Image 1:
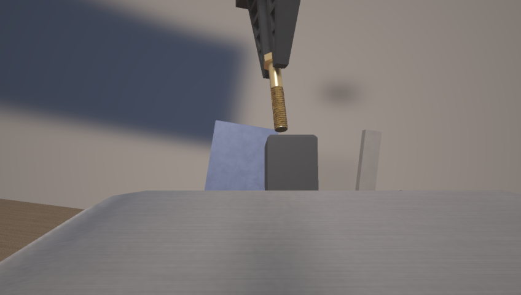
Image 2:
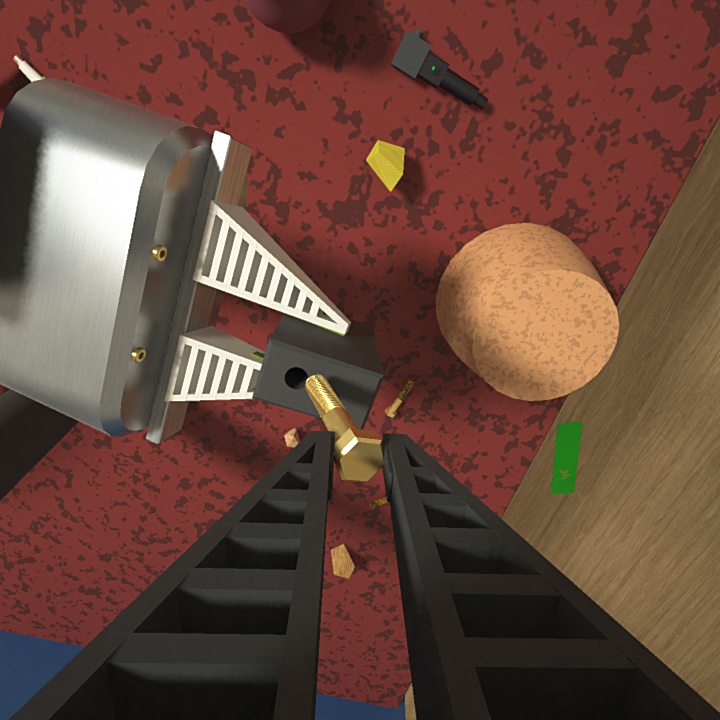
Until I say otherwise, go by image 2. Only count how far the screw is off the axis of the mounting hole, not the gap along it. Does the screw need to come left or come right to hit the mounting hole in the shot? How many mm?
Left, 6 mm

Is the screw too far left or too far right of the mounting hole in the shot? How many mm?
Right, 6 mm

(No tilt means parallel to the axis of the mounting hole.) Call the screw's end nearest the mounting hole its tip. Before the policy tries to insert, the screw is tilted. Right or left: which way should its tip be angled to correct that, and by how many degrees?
Right, 17 degrees
